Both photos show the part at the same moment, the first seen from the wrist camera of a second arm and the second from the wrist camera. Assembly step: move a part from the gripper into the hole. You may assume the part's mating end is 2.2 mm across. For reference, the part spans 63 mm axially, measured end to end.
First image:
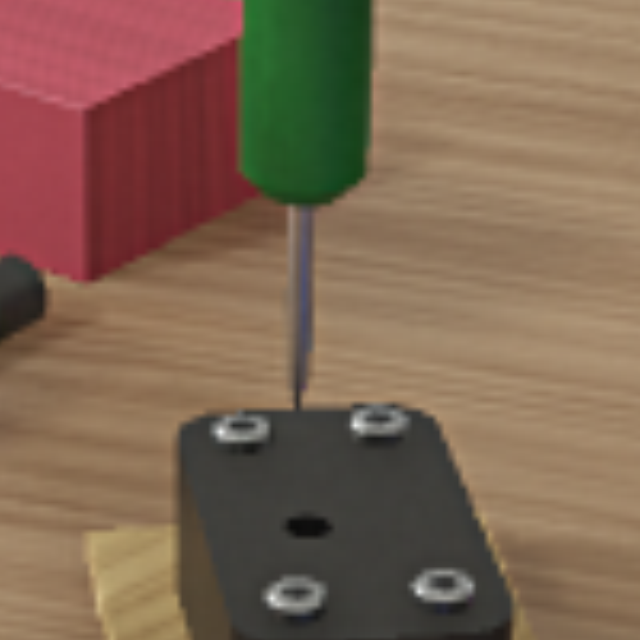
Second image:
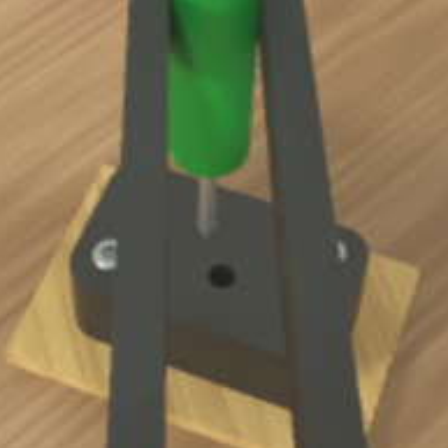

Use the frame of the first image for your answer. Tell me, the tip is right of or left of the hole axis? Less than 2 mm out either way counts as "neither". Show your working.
Tip at (296, 408), hole at (308, 527)
Gap along the axis ≈ 9.7 mm
Pushed straight in, it lands at (293, 514)
Its miss has a component of 15.0 px left
Scale that way ≈ 12.25 px/mm
Offset = 15.0 / 12.25 = 1.2 mm
Final answer: neither
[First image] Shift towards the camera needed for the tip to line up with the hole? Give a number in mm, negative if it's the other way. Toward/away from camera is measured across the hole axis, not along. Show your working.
The first image: tip at (296, 408), hole at (308, 527)
The second image: tip at (206, 237), hole at (222, 276)
Let g be the gap along the axis, d the offset away from the first image's camera, and s the offset to the right in the first image
s ≈ -1.2 mm
In the first image it looks 9.5 mm out along the axis: 0.87 g + 0.48 d = 9.5
In the second image it looks -2.4 mm across the axis (right is positive): -0.88 d + 0.47 s = -2.4
Solving: g = 9.8 mm, d = 2.1 mm
Final answer: +2.1
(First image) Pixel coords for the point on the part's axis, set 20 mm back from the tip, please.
(303, 180)
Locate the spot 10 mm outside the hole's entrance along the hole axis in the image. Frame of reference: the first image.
(311, 417)
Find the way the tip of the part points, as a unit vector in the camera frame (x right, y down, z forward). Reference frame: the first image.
[-0.02, 0.87, 0.50]
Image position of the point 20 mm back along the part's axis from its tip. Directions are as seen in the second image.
(209, 149)
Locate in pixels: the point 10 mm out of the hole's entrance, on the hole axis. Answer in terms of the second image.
(223, 236)
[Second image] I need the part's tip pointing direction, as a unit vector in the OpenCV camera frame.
[0.00, 0.66, 0.75]
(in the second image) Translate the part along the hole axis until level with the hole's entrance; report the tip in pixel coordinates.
(204, 275)
